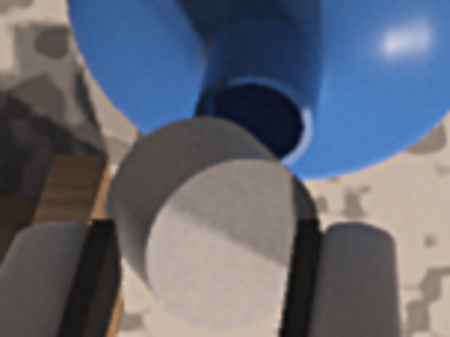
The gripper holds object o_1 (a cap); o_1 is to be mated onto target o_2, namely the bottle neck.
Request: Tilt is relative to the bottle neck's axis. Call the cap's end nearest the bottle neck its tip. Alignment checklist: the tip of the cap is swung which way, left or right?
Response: left

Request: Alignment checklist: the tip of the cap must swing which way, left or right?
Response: right

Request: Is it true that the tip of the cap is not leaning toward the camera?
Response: Yes

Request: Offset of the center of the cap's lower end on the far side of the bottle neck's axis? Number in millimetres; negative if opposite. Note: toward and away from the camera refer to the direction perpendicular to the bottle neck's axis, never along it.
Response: 5.3

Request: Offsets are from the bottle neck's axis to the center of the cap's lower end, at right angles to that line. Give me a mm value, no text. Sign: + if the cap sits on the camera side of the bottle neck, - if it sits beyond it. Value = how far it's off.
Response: -5.3

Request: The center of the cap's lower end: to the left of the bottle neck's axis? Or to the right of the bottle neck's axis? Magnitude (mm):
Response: 4.6 mm left

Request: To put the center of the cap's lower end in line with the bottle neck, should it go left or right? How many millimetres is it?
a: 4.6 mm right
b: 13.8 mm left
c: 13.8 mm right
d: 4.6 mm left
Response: a
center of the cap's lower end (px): [189, 198]
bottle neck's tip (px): [254, 124]
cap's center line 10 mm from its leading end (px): [227, 237]
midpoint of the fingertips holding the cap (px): [209, 245]
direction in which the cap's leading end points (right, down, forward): [-0.50, -0.32, 0.81]
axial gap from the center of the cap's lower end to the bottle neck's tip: 6.9 mm
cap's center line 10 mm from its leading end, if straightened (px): [173, 263]
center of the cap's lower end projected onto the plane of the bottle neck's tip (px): [199, 156]
